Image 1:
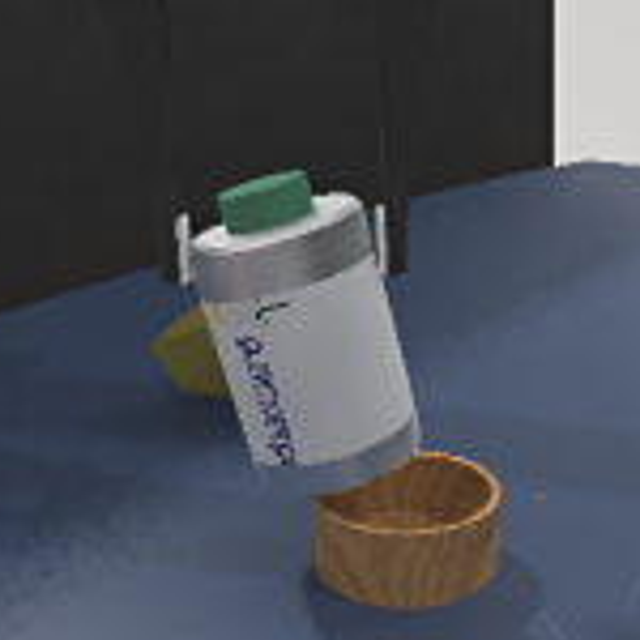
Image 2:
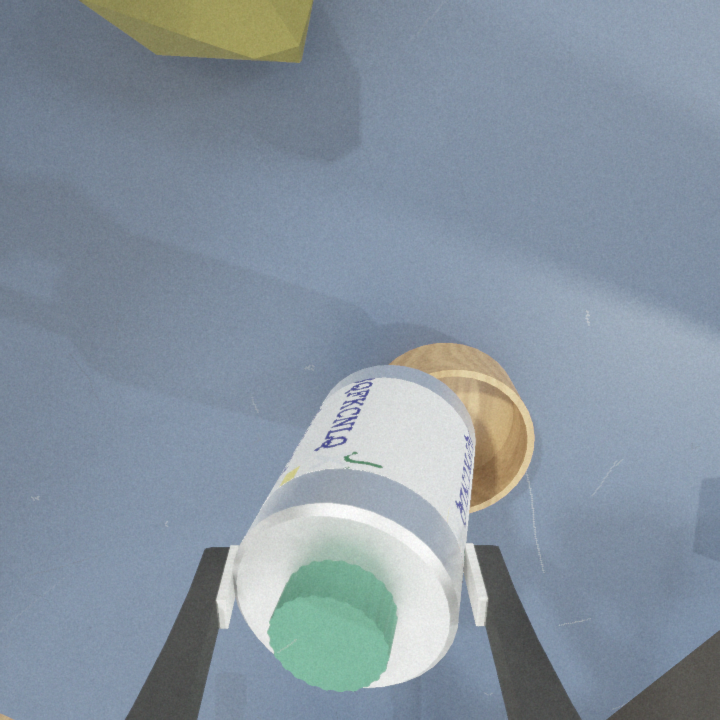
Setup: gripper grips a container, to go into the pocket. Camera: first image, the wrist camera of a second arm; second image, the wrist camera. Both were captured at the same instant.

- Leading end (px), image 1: (341, 457)
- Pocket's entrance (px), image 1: (406, 489)
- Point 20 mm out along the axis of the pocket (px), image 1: (405, 434)
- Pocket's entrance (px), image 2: (450, 446)
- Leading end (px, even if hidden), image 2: (395, 435)
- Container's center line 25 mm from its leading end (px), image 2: (383, 472)
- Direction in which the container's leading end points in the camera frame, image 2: [0.21, -0.39, 0.90]
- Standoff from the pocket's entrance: 8.3 mm
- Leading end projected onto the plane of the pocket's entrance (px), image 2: (394, 424)
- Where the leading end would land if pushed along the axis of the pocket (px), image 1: (342, 479)
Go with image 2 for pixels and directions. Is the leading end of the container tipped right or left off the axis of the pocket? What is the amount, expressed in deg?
13 deg right
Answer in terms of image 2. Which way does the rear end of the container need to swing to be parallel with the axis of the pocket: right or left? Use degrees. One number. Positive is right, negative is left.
13
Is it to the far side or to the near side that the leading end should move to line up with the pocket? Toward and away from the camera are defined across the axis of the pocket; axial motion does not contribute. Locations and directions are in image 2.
Far side
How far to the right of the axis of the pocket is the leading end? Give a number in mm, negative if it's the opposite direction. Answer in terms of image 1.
-21.9
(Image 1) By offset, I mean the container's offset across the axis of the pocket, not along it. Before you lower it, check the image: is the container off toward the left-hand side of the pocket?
Yes
